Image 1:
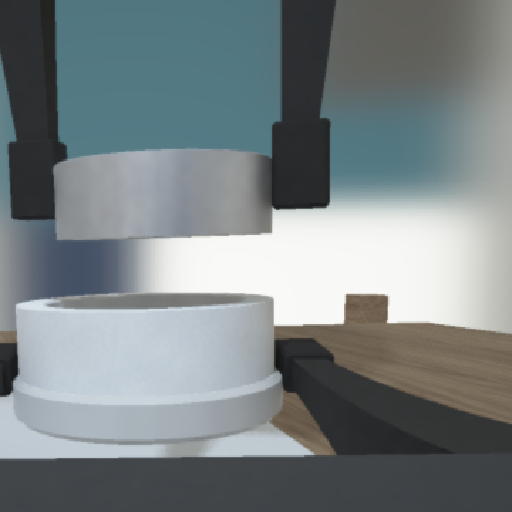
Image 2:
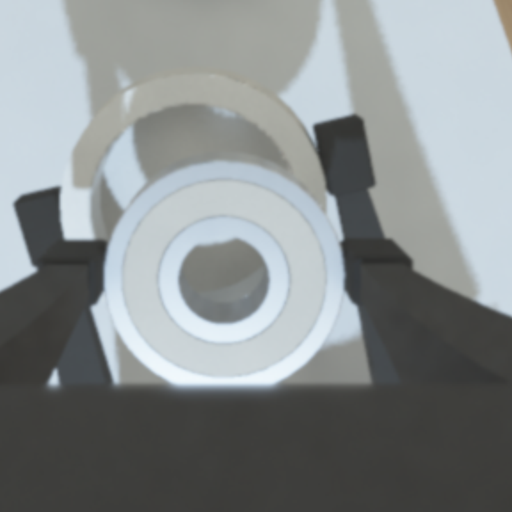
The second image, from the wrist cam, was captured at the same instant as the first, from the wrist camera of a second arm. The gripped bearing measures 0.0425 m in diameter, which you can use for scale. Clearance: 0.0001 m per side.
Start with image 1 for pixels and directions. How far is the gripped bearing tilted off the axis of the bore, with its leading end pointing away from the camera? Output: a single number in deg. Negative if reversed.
1
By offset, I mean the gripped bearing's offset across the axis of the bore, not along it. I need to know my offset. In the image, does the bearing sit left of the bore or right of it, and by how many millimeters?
Right of it, 4.3 mm
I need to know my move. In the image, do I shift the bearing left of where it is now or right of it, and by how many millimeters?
Left of it, 4.3 mm
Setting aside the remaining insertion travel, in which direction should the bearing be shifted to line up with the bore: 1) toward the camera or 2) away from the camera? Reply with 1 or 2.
2
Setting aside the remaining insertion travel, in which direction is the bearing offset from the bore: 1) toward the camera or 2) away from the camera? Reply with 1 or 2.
1
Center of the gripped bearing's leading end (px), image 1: (163, 237)
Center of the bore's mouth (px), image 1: (144, 300)
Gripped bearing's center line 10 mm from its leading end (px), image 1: (162, 185)
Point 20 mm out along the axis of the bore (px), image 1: (142, 206)
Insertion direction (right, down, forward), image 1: [0.03, 0.99, 0.13]
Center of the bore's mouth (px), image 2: (193, 209)
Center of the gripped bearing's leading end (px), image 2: (223, 261)
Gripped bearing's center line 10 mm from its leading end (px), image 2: (223, 274)
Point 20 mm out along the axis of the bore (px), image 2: (189, 227)
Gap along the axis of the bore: 13.2 mm
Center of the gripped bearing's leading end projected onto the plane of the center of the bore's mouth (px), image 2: (223, 247)
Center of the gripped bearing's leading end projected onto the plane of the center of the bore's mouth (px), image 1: (165, 303)
